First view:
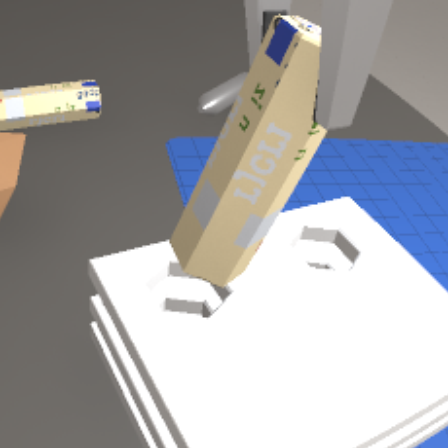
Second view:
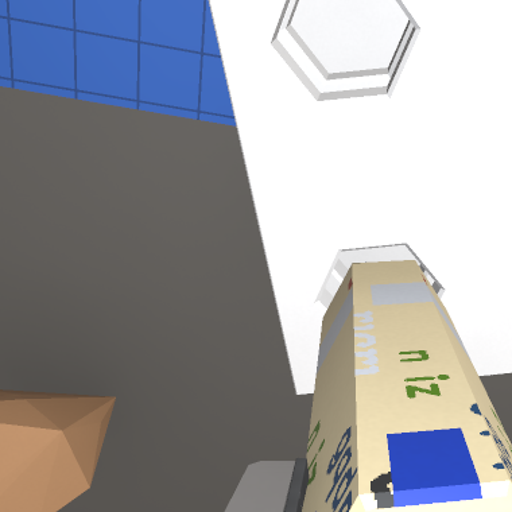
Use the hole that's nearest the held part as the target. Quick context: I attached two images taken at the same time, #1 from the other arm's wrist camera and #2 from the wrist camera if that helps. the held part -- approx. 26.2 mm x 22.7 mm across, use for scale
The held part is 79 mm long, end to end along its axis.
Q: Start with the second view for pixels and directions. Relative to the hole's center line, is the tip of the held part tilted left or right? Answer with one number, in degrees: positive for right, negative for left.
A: -4
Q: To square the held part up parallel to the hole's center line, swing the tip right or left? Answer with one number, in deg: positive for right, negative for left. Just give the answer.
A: +4
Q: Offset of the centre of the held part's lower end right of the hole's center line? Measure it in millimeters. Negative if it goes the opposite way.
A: +1.3
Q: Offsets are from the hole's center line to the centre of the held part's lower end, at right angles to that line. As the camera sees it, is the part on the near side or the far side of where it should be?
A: the near side
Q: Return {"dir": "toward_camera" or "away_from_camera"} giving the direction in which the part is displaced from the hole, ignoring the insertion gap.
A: {"dir": "toward_camera"}
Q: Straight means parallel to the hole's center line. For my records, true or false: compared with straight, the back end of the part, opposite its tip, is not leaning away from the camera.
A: True
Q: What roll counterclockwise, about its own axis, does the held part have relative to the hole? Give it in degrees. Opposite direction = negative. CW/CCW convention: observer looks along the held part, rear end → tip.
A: -5
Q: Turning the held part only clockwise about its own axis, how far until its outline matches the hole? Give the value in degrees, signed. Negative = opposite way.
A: -5
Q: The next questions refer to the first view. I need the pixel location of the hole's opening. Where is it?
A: [187, 286]
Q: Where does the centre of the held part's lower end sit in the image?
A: [205, 259]
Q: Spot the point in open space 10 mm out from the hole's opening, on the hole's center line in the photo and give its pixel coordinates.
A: [191, 264]
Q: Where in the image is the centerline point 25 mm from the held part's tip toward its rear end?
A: [238, 198]
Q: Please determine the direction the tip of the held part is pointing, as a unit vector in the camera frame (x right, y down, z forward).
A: [-0.29, 0.72, 0.64]
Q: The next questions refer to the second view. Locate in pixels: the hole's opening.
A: [379, 296]
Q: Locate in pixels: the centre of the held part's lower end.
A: [385, 312]
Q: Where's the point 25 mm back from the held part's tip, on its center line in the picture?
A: [393, 360]
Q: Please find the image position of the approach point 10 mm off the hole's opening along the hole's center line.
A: [378, 322]
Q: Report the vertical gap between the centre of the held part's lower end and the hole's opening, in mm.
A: 12.6
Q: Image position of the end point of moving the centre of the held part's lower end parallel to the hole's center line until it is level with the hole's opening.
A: [386, 280]
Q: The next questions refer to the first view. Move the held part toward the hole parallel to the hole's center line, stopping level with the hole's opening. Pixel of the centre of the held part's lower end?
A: [201, 287]
